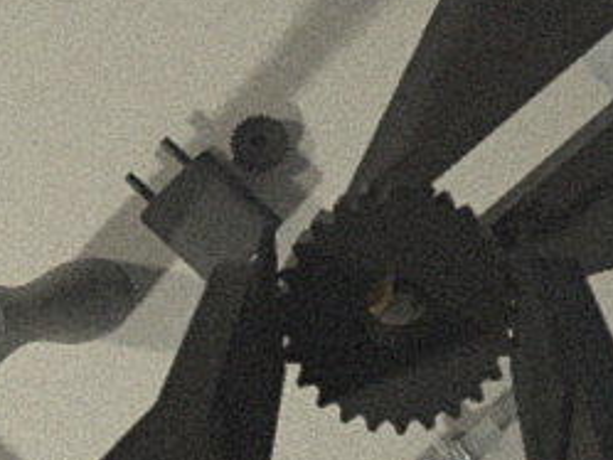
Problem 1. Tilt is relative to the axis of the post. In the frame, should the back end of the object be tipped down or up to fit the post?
up
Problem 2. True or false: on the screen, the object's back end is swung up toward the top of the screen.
False
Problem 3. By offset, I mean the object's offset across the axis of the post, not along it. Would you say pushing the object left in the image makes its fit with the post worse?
No
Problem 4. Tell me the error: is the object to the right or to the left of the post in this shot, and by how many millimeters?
To the right, 3.3 millimeters
